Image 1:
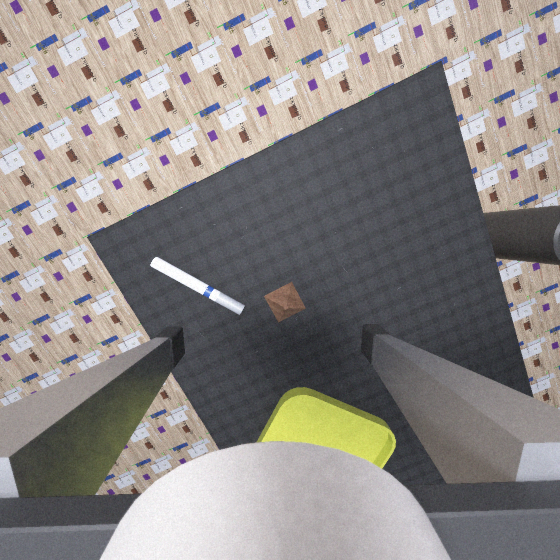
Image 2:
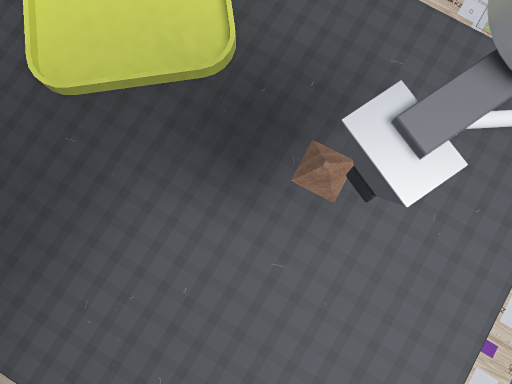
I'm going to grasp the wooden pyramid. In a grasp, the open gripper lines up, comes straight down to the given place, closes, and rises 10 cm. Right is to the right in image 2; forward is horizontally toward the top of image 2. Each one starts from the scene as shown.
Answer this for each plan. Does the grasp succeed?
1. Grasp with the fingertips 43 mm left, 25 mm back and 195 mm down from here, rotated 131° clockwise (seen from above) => No
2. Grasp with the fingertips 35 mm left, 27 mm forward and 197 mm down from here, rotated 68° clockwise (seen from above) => No
